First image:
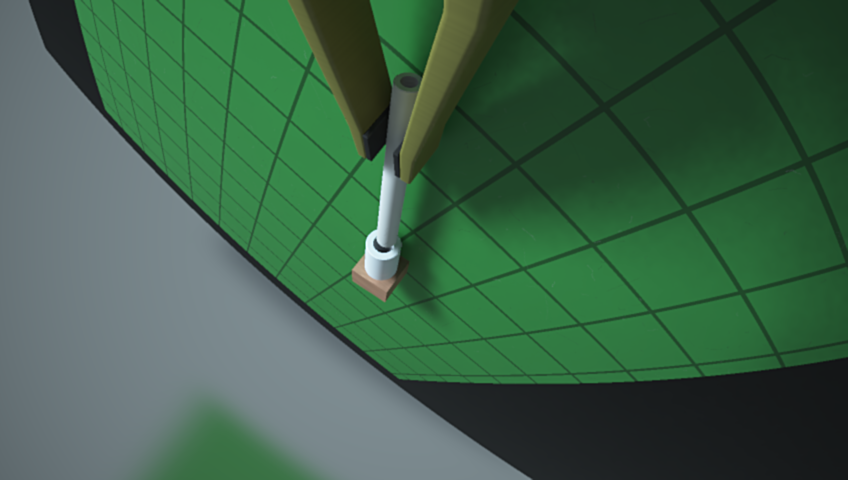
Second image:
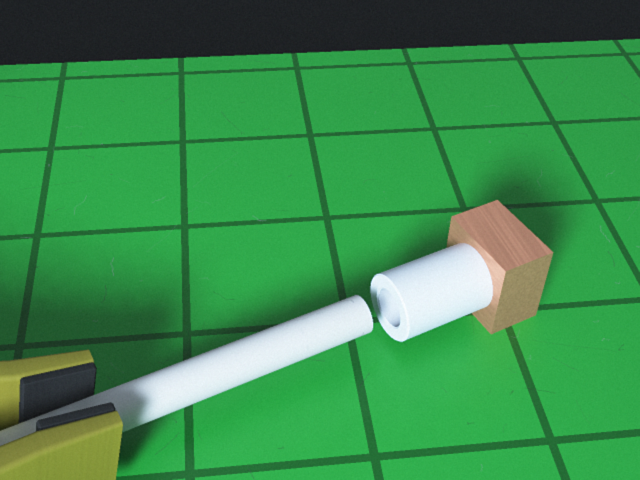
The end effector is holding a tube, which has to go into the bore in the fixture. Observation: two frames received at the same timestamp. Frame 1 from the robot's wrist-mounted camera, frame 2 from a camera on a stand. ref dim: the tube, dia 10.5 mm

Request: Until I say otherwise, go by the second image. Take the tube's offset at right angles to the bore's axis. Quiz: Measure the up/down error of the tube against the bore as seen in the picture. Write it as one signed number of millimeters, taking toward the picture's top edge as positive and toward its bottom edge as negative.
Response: +1 mm
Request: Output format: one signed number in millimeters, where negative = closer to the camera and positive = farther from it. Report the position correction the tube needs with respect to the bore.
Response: -1
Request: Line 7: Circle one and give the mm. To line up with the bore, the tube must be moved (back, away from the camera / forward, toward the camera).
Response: Forward, toward the camera, 1 mm
